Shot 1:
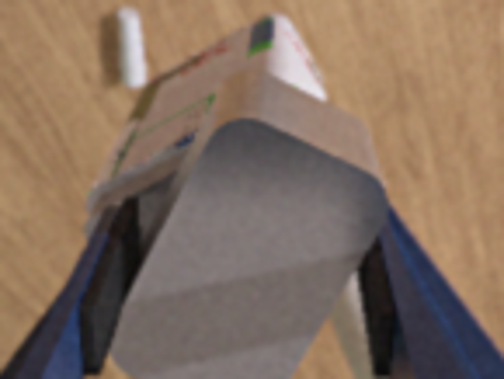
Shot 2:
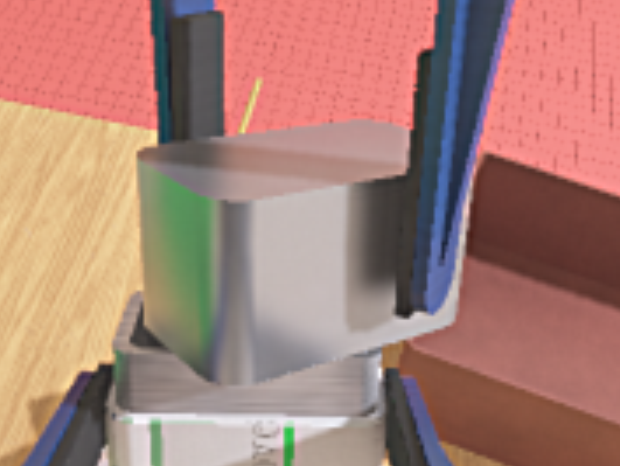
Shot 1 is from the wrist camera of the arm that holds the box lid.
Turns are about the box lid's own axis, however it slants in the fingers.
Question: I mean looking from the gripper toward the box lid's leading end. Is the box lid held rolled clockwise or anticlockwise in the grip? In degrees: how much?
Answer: Clockwise, 26 deg
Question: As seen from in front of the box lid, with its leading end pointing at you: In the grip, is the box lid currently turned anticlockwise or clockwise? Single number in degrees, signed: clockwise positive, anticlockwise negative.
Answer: -26
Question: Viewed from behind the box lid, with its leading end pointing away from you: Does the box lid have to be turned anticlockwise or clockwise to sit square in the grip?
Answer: Anticlockwise
